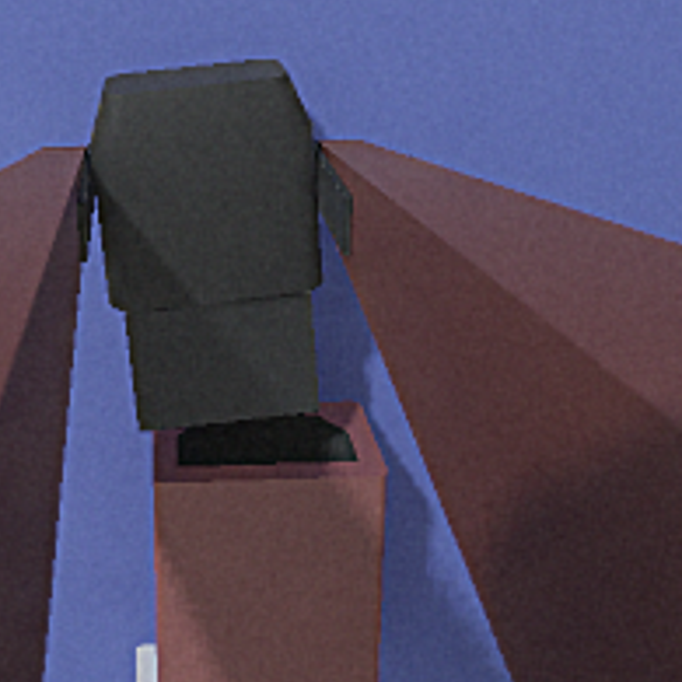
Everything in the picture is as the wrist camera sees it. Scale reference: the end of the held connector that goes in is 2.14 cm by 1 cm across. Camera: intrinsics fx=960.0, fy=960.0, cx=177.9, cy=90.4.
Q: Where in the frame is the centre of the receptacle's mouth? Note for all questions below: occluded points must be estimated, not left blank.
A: [263, 439]
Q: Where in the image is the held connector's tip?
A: [225, 400]
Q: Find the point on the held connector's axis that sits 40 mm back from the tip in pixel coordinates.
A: [194, 82]
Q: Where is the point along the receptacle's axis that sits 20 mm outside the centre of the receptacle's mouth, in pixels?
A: [264, 291]
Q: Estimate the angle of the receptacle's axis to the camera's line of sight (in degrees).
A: 57 degrees
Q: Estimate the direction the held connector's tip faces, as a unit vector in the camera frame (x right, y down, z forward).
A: [0.10, 0.97, 0.23]
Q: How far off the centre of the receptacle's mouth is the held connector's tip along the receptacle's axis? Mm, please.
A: 6 mm
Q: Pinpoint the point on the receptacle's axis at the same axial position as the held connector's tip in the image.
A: [263, 393]
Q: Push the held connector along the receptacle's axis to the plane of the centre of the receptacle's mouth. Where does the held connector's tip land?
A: [225, 447]
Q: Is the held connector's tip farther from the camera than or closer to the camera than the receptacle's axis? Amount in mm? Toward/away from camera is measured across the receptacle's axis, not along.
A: Closer, 2 mm
